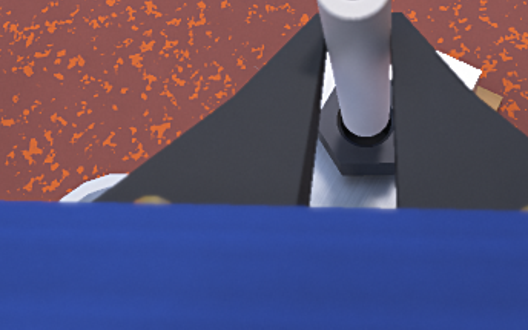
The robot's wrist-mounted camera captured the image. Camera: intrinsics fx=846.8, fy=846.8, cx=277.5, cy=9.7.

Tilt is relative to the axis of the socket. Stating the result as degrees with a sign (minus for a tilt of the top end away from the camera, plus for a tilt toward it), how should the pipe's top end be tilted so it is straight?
-9°
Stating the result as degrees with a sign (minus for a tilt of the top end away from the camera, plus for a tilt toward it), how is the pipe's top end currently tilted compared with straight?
+9°
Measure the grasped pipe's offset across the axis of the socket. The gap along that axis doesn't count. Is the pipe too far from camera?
No
